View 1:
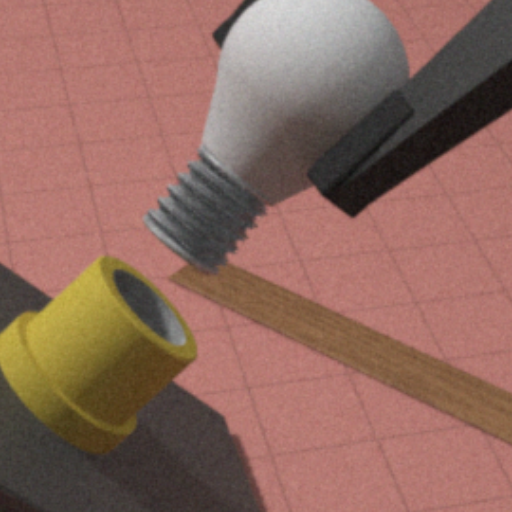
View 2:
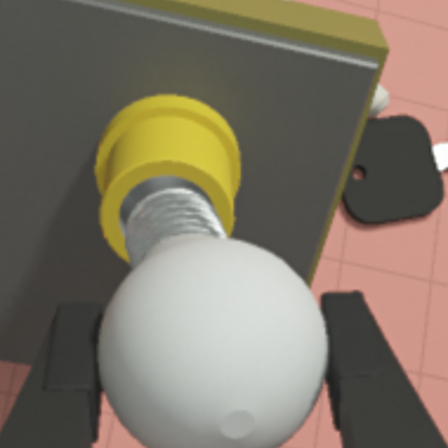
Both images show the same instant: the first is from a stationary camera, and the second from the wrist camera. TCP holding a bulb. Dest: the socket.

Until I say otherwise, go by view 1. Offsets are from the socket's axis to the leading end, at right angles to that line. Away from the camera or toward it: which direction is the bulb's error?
Toward the camera.
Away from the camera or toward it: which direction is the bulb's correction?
Away from the camera.
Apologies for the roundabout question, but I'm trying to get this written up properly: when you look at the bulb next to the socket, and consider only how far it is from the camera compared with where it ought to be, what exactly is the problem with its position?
It's too close to the camera
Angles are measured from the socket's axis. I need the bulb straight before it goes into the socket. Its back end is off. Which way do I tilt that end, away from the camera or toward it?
Toward the camera.
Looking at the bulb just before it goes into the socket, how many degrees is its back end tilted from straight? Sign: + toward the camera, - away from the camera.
-6°
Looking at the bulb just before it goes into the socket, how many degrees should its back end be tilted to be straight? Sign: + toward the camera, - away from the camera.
+6°
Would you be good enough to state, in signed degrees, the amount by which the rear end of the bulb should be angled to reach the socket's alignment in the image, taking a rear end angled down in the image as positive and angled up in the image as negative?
+8°
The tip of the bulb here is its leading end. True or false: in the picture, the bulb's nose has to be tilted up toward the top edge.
True
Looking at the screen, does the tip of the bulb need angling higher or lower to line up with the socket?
Higher
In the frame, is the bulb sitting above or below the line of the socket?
Above
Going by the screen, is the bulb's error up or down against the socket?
The error is up on the screen.
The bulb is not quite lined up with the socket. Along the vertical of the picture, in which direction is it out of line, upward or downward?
Upward
